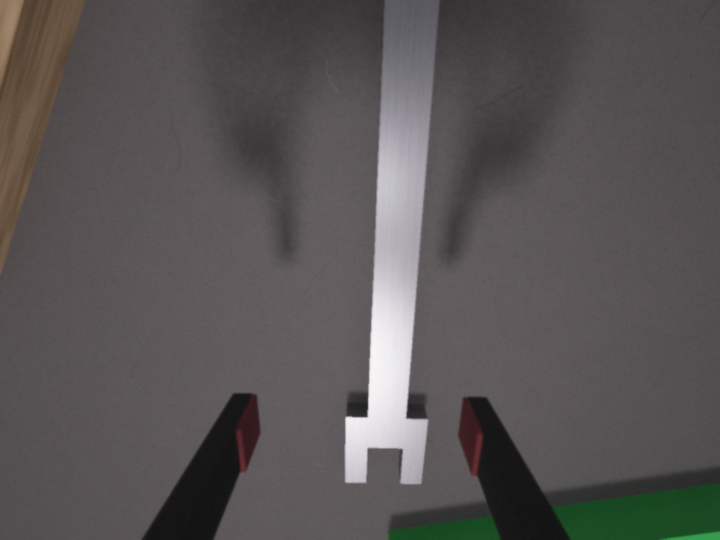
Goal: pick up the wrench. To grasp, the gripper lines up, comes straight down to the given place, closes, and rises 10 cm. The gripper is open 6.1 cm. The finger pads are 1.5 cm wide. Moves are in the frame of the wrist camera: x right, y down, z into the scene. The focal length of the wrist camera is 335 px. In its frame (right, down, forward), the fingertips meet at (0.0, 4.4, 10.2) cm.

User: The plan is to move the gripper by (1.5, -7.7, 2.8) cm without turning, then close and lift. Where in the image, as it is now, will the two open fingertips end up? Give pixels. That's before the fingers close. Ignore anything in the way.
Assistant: (318, 183) and (476, 185)

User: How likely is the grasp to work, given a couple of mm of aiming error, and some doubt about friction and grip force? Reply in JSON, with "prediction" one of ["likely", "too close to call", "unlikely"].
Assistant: {"prediction": "likely"}
